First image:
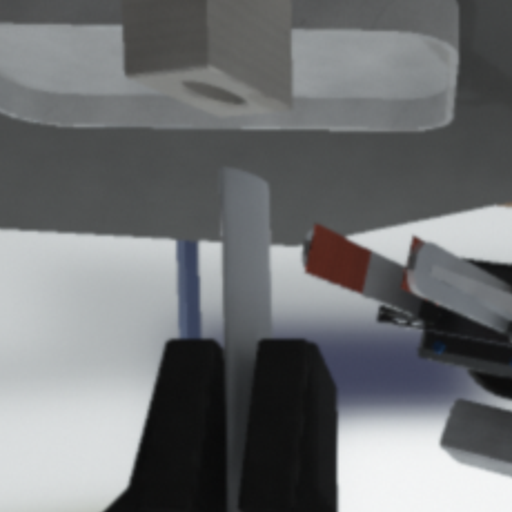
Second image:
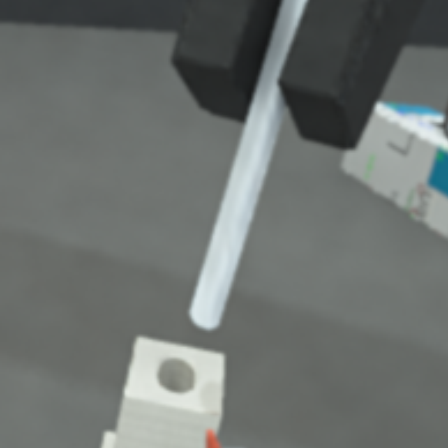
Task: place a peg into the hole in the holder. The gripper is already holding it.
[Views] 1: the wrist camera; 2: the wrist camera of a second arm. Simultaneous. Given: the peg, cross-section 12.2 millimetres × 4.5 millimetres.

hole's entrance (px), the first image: (214, 95)
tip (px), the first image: (244, 177)
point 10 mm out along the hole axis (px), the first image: (216, 158)
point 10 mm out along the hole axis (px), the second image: (190, 316)
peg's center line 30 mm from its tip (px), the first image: (249, 353)
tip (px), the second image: (204, 316)
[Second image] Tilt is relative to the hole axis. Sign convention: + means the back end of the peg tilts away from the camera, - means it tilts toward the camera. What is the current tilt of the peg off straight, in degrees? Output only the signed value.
+5.4
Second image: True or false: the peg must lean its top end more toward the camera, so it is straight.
True
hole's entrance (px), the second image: (177, 372)
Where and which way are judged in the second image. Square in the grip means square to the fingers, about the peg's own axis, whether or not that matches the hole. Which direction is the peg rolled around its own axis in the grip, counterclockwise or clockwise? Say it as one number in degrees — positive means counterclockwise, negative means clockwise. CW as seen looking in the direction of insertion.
18.6
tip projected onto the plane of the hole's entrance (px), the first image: (242, 102)
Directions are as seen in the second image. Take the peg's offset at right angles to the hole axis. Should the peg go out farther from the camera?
Yes
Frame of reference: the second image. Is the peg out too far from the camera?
No
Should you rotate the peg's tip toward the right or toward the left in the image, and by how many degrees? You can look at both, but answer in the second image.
Toward the right, 3.5°
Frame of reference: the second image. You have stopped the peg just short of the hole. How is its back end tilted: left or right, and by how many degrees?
Right, 3.5°
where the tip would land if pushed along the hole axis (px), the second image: (187, 387)
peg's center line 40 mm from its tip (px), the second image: (285, 51)
